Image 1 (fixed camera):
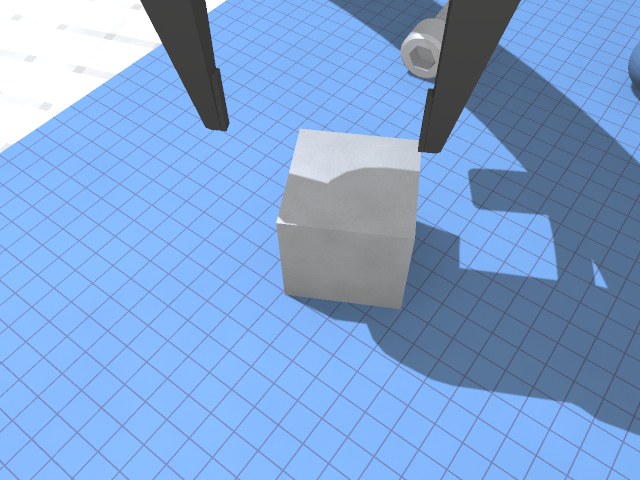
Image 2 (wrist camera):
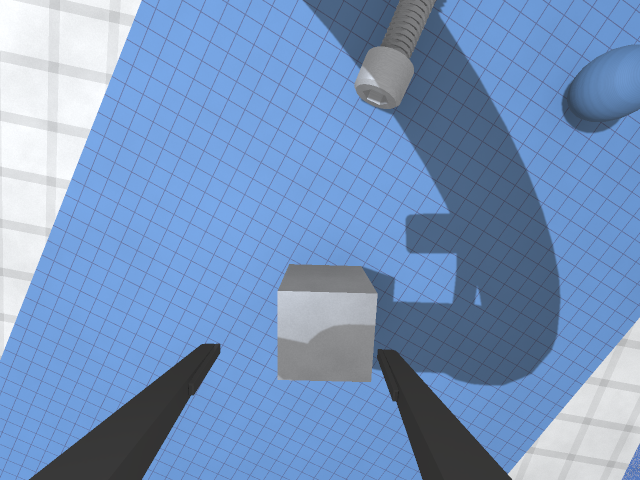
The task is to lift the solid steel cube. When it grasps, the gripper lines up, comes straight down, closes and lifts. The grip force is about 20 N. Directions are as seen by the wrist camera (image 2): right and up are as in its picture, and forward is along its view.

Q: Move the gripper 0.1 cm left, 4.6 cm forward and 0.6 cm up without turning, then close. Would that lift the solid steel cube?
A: No
